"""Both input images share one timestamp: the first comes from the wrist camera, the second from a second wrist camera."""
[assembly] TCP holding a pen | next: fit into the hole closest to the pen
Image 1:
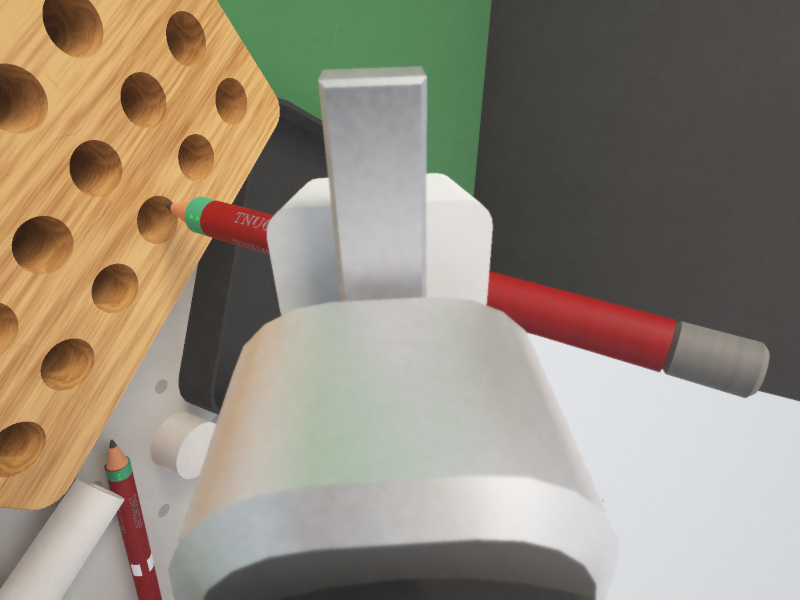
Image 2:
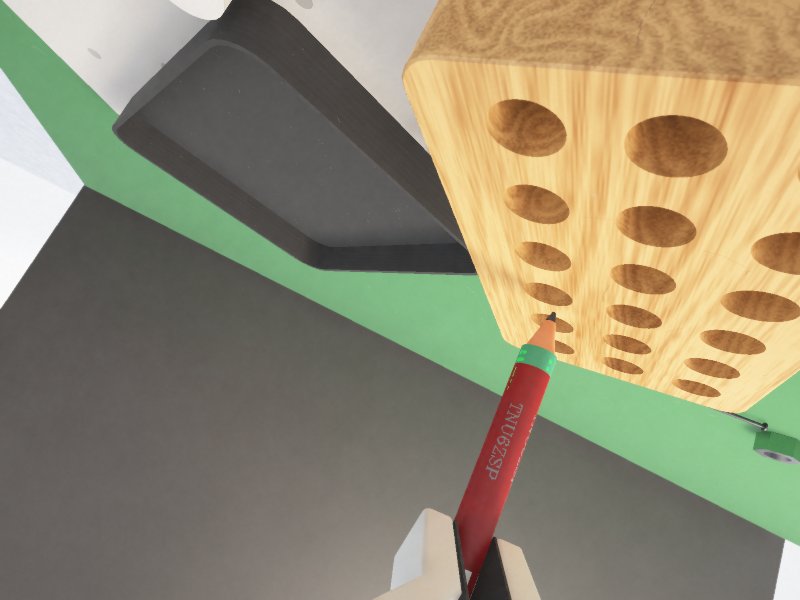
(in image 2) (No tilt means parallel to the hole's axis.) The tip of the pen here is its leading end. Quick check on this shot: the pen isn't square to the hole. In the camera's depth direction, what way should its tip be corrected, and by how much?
Toward the camera, 2.6°
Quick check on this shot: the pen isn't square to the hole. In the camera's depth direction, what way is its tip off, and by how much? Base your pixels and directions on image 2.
Away from the camera, 2.6°
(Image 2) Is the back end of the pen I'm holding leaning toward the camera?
Yes.
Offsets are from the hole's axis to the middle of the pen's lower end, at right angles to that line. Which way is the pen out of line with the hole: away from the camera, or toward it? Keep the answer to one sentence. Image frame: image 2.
It is out of line away from the camera.
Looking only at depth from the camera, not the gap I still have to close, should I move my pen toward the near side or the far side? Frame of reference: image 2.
Toward the near side.
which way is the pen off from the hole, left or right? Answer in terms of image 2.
right
